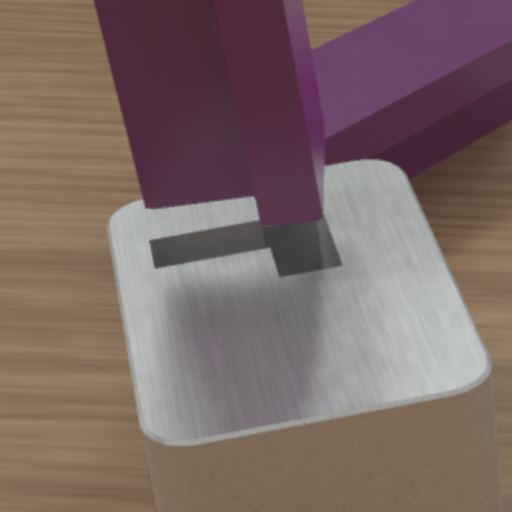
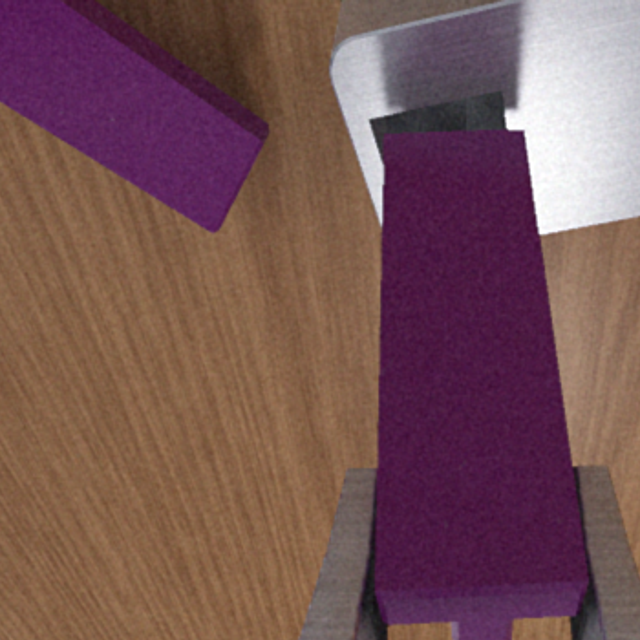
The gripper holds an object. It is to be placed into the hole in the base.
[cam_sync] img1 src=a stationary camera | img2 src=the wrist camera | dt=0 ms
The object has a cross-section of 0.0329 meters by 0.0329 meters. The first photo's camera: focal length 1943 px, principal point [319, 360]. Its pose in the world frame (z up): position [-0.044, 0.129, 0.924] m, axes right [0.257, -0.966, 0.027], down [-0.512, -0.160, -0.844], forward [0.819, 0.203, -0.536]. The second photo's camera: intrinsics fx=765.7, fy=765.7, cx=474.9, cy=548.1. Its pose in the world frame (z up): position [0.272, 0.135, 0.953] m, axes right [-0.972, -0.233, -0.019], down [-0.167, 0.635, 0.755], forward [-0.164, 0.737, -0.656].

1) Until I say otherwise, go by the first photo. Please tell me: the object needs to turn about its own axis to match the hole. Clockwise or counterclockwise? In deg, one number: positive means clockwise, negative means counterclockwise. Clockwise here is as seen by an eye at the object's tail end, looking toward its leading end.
-11
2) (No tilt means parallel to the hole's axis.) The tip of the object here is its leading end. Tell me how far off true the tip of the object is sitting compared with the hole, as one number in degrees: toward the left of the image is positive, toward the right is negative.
-3°
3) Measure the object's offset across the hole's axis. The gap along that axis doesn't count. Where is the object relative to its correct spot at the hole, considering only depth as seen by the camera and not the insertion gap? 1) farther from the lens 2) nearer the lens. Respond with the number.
2
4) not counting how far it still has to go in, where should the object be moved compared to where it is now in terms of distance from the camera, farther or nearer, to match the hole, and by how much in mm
farther, 2.1 mm
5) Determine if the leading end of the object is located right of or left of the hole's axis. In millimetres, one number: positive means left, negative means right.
-0.9
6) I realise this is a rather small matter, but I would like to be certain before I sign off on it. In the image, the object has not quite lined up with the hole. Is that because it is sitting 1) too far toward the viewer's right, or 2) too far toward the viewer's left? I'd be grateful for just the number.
1
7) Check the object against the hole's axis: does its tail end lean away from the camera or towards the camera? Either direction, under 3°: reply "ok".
ok
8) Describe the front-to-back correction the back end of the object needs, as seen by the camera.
Leaning away from the camera
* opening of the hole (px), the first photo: [239, 238]
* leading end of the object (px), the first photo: [236, 187]
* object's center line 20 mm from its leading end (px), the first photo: [216, 91]
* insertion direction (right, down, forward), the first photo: [0.11, 0.83, 0.55]
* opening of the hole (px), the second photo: [449, 169]
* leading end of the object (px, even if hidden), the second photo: [456, 192]
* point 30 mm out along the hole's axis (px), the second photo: [448, 240]
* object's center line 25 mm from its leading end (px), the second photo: [460, 258]
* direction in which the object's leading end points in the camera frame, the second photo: [-0.05, -0.86, 0.51]
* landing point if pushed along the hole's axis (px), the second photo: [456, 165]
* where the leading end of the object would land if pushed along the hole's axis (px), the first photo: [245, 242]
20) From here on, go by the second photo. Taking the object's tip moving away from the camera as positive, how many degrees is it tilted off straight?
-3°
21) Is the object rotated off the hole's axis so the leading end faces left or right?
left
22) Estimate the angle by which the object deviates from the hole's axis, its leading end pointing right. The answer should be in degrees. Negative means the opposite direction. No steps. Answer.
-2
